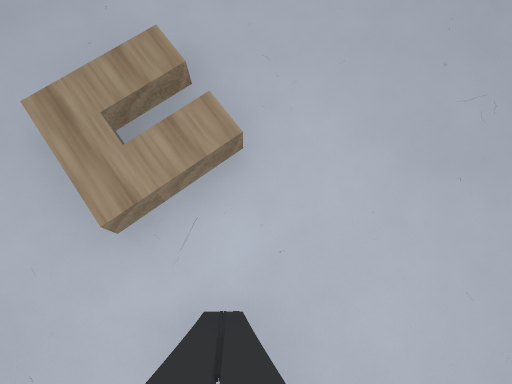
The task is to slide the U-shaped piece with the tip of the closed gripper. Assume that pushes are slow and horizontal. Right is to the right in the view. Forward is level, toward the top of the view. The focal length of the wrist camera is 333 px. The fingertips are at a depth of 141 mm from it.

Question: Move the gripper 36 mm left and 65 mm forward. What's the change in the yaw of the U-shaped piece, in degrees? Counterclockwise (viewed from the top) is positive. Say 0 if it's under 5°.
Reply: 0

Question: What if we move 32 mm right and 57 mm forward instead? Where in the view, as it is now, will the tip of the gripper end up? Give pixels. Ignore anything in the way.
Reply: [294, 187]
